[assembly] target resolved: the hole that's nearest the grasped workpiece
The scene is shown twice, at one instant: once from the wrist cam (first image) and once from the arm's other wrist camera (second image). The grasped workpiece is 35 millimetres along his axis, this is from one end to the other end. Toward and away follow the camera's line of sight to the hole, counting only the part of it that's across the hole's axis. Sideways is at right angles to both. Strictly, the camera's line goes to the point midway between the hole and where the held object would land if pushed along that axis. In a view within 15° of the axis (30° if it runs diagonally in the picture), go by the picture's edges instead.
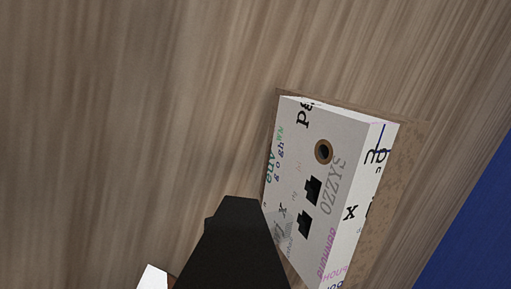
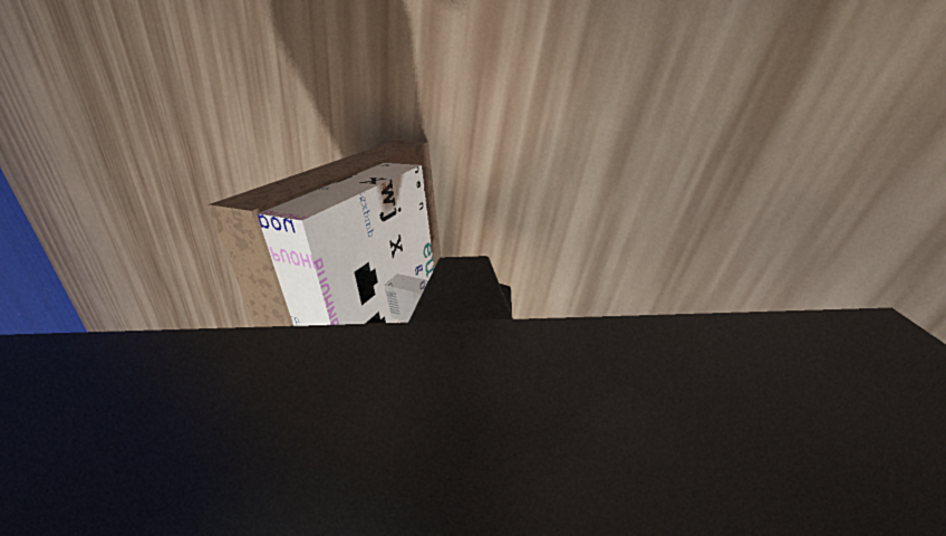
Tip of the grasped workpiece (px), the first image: (287, 224)
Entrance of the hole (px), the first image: (304, 224)
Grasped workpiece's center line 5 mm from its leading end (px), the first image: (278, 226)
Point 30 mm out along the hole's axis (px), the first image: (245, 240)
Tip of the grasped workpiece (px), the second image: (393, 295)
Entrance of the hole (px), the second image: (365, 283)
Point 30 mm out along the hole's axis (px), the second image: (451, 302)
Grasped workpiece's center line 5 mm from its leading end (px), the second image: (407, 298)
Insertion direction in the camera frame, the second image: [-0.90, -0.16, 0.41]
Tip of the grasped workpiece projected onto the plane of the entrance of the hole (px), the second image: (367, 289)
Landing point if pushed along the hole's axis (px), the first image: (305, 219)

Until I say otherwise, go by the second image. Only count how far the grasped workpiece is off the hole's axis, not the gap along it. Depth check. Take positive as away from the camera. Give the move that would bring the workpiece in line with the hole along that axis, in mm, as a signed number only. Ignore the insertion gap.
-1.8

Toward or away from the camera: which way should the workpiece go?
Toward the camera
